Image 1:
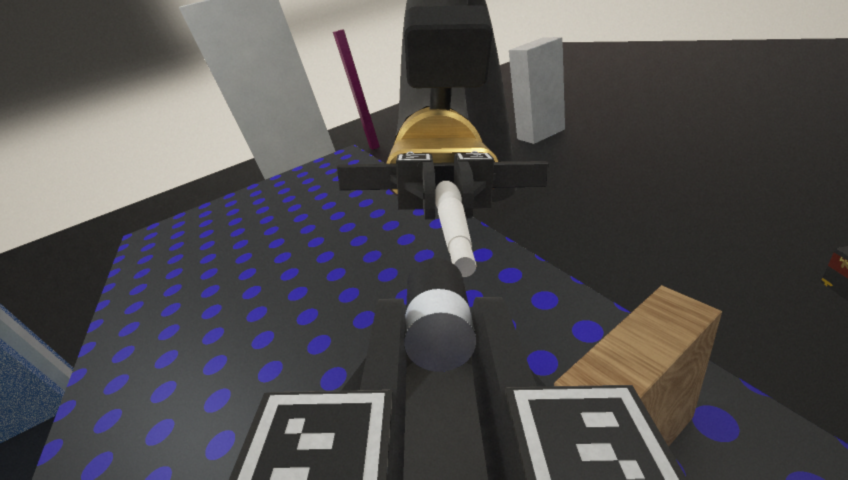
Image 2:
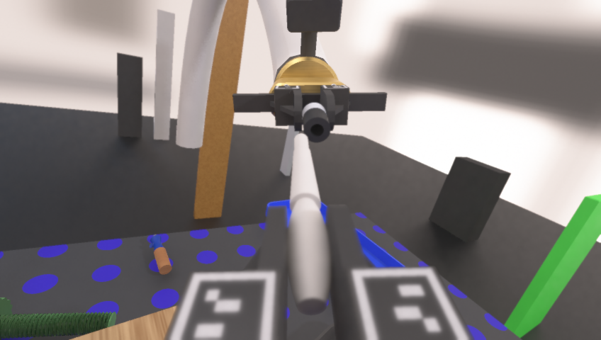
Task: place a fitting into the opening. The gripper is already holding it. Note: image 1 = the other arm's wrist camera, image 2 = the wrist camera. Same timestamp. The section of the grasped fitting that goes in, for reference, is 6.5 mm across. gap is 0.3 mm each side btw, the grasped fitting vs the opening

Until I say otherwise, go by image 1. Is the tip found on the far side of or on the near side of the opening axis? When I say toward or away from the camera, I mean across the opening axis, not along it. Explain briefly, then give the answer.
Image 1: tip at (464, 267), opening at (435, 283)
Image 2: tip at (301, 139), opening at (317, 130)
Let g be the gap along the axis, d the offset away from image 1's camera, and s the offset to the right in image 1
s ≈ 8.4 mm
In image 1 it looks 3.8 mm out along the axis: 0.49 g - 0.87 d + 0.08 s = 3.8
In image 2 it looks 2.8 mm out along the axis: 0.4 g + 0.86 d - 0.33 s = 2.8
Solving: g = 9.8 mm, d = 1.9 mm
So: Far side
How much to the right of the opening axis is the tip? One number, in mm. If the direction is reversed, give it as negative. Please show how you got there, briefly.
Tip at (464, 267), opening at (435, 283)
Gap along the axis ≈ 9.9 mm
Pushed straight in, it lands at (469, 284)
Its miss has a component of 33.1 px right
Scale that way ≈ 3.95 px/mm
Offset = 33.1 / 3.95 = 8.4 mm
So: 8.4
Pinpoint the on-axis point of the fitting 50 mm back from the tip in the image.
(450, 210)
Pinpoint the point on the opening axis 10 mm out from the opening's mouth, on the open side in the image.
(433, 265)
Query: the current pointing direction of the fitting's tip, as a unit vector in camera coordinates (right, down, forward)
[0.01, 0.38, -0.92]
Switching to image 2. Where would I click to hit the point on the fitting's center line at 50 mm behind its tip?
(305, 203)
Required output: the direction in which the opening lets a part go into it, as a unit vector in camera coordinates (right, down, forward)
[-0.03, -0.52, 0.85]
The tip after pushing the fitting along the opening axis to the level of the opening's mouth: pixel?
(300, 131)
